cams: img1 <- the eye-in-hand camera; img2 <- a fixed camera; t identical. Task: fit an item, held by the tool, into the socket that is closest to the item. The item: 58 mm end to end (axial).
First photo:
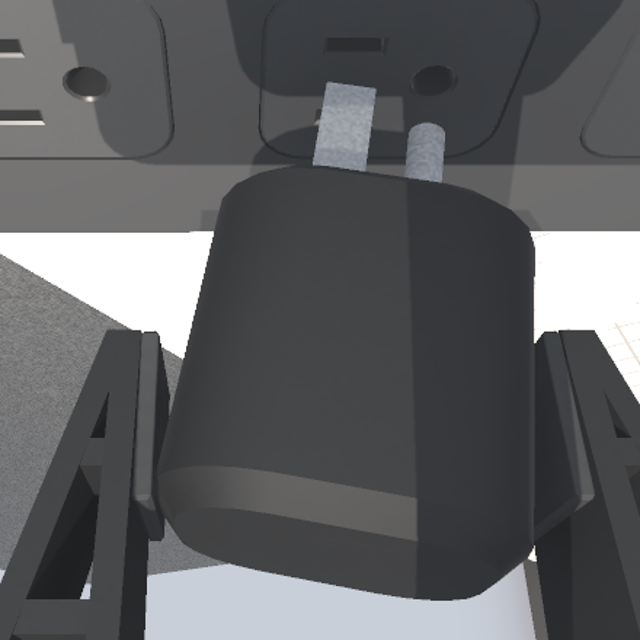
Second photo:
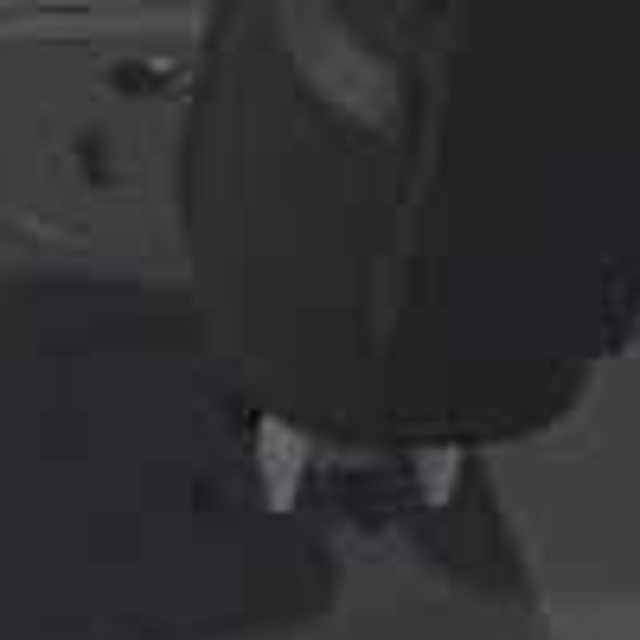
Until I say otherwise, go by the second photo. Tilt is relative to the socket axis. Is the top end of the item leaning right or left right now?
Right
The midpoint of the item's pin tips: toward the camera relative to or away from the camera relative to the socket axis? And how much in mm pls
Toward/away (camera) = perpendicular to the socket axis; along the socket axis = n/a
1.4 mm away
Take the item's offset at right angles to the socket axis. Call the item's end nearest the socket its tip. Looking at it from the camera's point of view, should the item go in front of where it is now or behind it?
front
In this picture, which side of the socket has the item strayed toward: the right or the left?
It has strayed toward the right.
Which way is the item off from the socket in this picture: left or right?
right
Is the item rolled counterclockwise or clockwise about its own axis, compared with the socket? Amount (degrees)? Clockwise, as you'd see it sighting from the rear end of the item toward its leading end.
0.3° clockwise
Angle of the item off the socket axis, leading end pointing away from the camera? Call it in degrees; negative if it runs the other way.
10.2
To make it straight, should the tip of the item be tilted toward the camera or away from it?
The tip should be tilted 10.2° toward the camera.
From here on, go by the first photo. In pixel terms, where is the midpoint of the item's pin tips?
(383, 126)
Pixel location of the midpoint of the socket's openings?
(388, 83)
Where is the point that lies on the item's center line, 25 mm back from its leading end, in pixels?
(363, 283)
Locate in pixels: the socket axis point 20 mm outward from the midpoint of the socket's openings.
(404, 208)
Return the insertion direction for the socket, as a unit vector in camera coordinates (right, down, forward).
[0.00, -0.87, 0.50]
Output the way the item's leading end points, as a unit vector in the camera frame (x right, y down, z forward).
[0.18, -0.85, 0.49]
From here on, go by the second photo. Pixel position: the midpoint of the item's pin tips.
(336, 430)
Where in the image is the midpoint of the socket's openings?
(273, 460)
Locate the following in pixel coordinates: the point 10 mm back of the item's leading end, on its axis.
(358, 350)
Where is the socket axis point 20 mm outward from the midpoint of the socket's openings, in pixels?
(305, 266)
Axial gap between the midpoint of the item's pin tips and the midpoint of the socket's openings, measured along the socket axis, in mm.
3.2 mm
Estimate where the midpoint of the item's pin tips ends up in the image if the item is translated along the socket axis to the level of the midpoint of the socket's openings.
(331, 460)
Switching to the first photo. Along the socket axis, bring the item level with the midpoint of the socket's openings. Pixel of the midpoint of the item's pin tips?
(381, 108)
